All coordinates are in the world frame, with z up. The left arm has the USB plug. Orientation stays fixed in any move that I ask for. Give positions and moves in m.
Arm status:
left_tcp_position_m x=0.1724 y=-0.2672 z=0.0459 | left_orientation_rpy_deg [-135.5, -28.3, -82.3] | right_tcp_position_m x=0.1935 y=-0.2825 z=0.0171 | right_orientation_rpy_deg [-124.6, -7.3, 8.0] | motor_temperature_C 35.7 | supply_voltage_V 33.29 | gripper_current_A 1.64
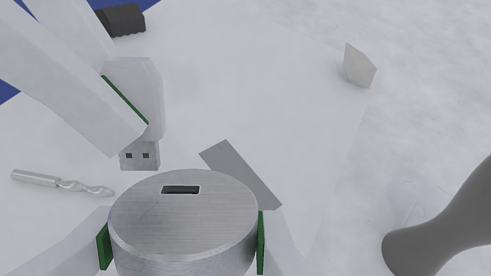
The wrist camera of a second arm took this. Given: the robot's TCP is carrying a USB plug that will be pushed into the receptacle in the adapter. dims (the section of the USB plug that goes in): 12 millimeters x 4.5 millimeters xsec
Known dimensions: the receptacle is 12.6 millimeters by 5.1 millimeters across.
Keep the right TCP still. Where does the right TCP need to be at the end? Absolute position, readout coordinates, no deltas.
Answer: x=0.1935 y=-0.2825 z=0.0171
